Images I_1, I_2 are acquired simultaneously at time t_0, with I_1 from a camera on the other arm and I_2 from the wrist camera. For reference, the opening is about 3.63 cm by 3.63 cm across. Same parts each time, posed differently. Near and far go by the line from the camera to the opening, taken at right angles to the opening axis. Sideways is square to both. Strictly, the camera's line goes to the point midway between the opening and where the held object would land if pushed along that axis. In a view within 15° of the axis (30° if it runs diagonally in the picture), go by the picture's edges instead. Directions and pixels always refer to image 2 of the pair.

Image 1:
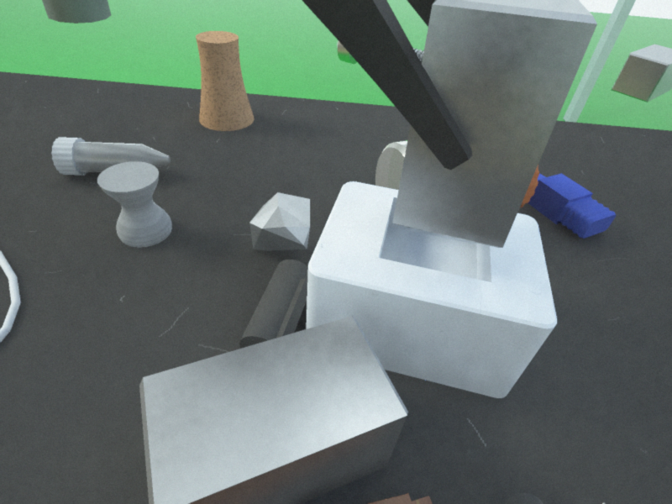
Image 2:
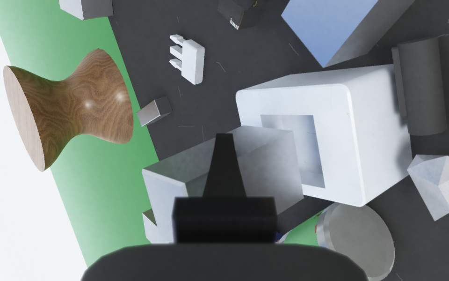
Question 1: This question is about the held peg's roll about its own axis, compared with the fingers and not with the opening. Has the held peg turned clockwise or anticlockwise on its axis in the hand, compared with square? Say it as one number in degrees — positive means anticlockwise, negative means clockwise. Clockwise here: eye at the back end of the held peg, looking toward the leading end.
17
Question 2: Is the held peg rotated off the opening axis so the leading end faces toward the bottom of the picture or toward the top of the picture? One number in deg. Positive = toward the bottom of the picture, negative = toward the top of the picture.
-2
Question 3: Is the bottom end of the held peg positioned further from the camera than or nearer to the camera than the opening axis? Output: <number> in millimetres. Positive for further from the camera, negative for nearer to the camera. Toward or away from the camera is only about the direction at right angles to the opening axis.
2.1
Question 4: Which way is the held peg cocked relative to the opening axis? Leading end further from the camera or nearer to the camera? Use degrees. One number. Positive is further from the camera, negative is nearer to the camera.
0
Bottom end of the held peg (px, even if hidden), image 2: (274, 159)
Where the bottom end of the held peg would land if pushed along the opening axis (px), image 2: (289, 152)
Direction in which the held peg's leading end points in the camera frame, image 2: [0.76, -0.33, 0.56]

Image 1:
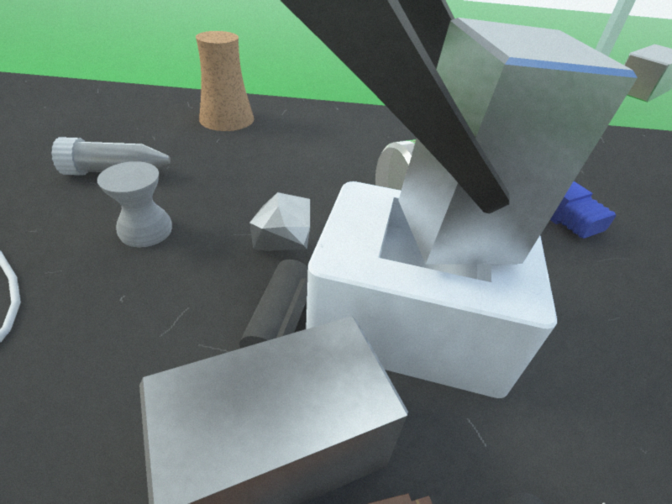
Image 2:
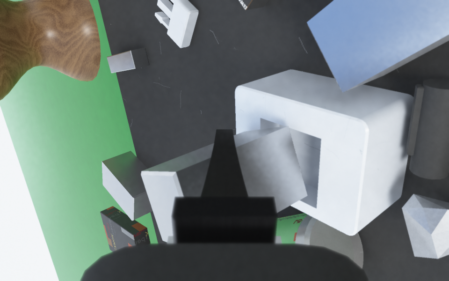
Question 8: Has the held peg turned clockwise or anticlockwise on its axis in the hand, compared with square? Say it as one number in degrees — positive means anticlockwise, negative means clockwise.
27
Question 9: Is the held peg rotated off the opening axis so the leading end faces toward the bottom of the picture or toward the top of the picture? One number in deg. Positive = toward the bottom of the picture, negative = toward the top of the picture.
2
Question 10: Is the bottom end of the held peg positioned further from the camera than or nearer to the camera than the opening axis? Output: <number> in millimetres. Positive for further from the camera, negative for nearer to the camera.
4.7
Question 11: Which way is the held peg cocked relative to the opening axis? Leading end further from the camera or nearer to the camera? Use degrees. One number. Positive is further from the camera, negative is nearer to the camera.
-3
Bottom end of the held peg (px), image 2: (275, 160)
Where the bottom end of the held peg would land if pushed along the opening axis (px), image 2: (278, 159)
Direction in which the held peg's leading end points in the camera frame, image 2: [0.78, -0.30, 0.54]
